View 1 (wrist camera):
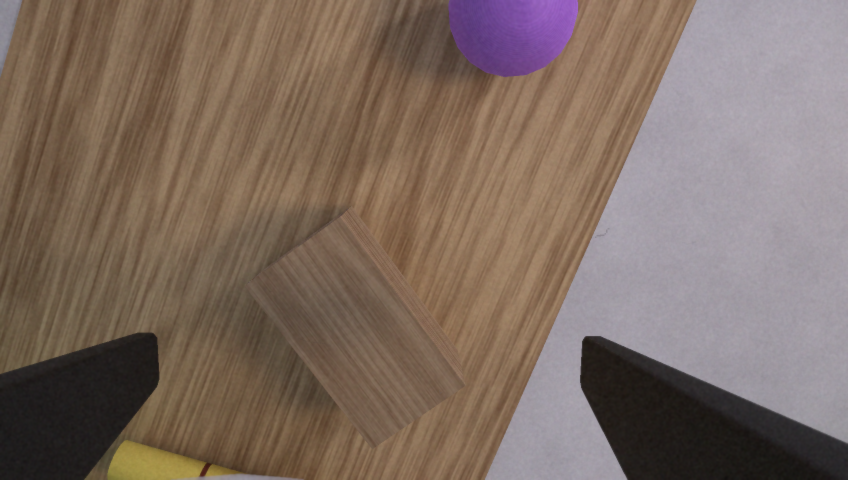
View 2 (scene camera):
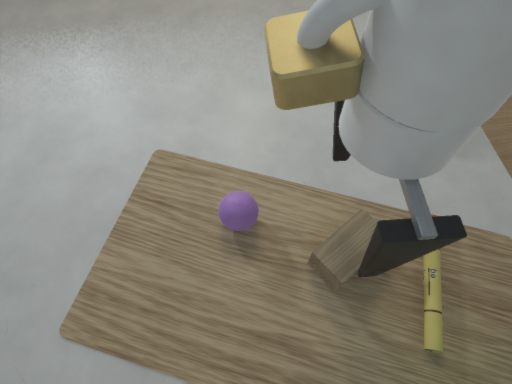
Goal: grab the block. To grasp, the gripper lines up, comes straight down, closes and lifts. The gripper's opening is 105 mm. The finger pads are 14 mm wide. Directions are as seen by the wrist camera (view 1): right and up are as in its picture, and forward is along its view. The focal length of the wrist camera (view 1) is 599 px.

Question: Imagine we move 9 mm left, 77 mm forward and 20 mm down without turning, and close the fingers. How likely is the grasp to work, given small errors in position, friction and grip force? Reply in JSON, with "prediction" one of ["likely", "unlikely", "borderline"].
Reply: {"prediction": "likely"}
